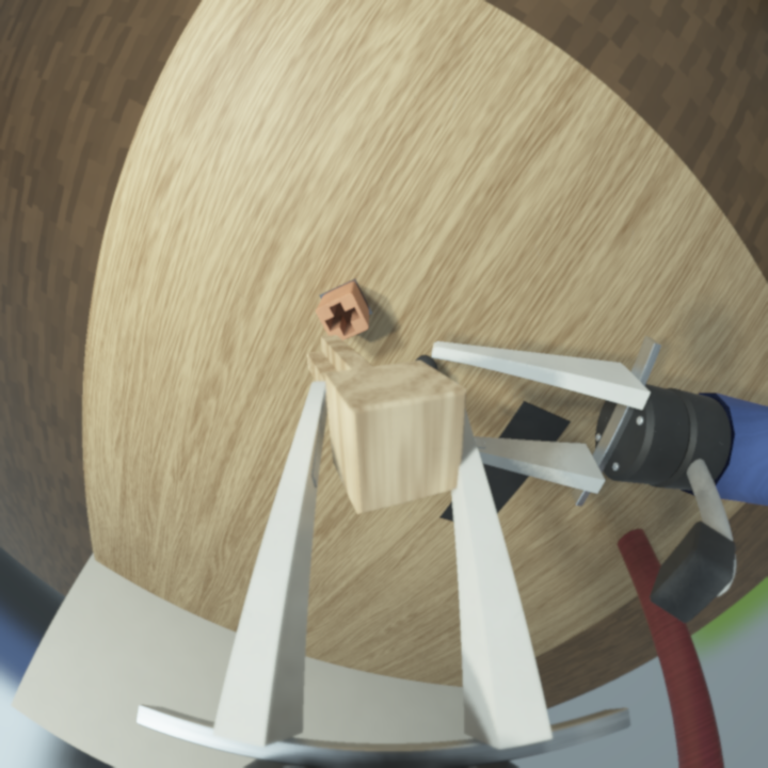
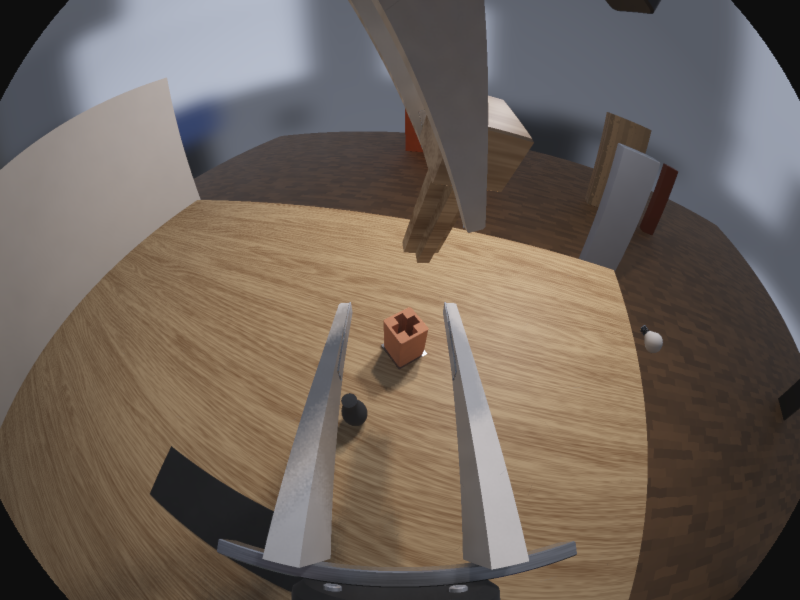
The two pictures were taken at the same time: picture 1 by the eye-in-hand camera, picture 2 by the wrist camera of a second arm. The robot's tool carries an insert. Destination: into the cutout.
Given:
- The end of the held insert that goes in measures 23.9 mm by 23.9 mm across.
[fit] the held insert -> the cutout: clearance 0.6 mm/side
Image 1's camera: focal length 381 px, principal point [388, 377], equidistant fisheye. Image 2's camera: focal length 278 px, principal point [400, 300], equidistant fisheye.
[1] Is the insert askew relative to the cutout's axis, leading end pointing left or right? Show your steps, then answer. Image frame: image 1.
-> Leading end at [330, 357]
50 mm back along its center line: [356, 389]
If it were straight, that would be at [318, 405]
The difference has a component of 33.3 px right
At about 2.47 px/mm, that's 33.3 / 2.47 = 13.5 mm
Its rear end leans asin(13.5 / 50) = 16° that way, so its leading end points left
So: Left
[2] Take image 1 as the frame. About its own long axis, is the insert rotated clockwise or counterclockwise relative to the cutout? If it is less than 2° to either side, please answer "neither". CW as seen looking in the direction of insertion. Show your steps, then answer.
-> Across its leading end, its midline runs from [307, 360] to [352, 355]
Matched to the cutout, that would run from [310, 369] to [349, 346]
So it's rolled about 24° clockwise
So: Clockwise
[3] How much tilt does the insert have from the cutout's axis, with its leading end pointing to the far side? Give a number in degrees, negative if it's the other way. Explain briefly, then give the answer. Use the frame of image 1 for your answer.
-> Leading end at [330, 357]
50 mm back along its center line: [356, 389]
If it were straight, that would be at [318, 405]
The difference has a component of 21.1 px to the near side
At about 2.16 px/mm, that's 21.1 / 2.16 = 9.8 mm
Its rear end leans asin(9.8 / 50) = 11° that way, so its leading end points to the far side
So: 11
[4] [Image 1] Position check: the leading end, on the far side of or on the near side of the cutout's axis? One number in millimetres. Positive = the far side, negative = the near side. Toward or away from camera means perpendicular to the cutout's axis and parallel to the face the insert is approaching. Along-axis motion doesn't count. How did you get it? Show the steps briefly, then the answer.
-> Image 1: leading end at [330, 357], cutout at [342, 319]
Image 2: leading end at [420, 247], cutout at [405, 324]
Let g be the gap along the axis, d the offset away from image 1's camera, and s the offset to the right in image 1
s ≈ -1.4 mm
In image 1 it looks 21.0 mm out along the axis: 0.3 g + 0.95 d + 0.01 s = 21.0
In image 2 it looks 51.9 mm out along the axis: 0.58 g + 0.04 d - 0.81 s = 51.9
Solving: g = 87.9 mm, d = -5.6 mm
So: -5.6
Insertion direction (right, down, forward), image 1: [-0.04, -0.43, 0.90]
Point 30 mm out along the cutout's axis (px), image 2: [407, 303]
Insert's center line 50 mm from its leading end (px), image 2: [443, 196]
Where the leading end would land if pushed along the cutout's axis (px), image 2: [412, 323]
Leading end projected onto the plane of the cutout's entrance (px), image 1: [342, 311]
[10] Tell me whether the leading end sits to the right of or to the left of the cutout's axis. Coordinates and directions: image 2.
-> Right
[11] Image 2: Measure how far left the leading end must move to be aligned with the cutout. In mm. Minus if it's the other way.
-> 5.6
